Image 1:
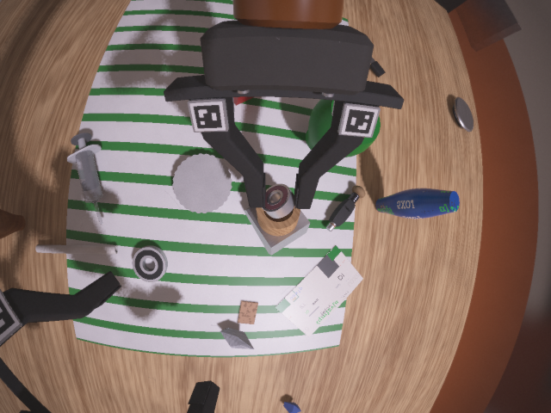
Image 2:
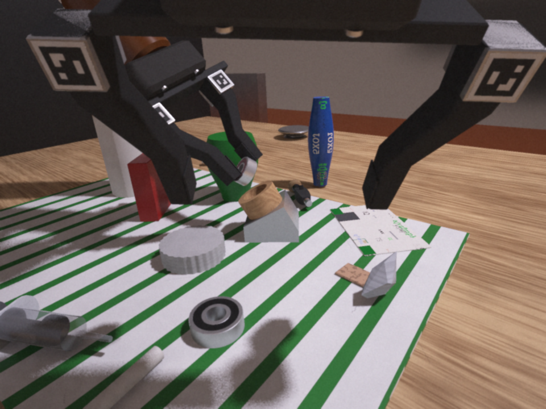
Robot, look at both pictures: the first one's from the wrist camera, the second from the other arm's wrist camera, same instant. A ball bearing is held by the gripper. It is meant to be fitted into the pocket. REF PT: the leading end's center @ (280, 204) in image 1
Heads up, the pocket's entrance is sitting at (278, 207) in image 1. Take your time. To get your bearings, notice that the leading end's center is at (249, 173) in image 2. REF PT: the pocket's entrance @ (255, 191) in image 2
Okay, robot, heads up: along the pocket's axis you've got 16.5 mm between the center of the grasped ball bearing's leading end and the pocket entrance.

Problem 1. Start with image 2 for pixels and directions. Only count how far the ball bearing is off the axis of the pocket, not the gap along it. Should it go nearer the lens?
No
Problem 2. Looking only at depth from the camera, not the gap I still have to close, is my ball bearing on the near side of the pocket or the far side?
It's on the near side.
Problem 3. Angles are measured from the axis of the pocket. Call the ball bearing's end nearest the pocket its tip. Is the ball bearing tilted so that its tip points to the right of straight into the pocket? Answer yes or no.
yes
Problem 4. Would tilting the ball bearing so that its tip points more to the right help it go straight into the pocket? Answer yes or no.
no
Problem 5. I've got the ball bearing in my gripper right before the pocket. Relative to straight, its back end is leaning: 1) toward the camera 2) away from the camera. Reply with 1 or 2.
1
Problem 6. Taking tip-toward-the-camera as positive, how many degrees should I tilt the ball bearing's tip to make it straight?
13 degrees
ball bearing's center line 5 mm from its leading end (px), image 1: (277, 200)
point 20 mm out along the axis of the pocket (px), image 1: (279, 195)
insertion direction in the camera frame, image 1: [-0.01, 0.43, 0.90]
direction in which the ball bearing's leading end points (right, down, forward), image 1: [0.47, 0.51, 0.72]
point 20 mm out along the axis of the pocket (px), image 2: (242, 171)
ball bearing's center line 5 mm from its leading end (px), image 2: (244, 170)
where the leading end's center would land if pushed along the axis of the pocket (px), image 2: (259, 189)
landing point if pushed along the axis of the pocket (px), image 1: (280, 213)
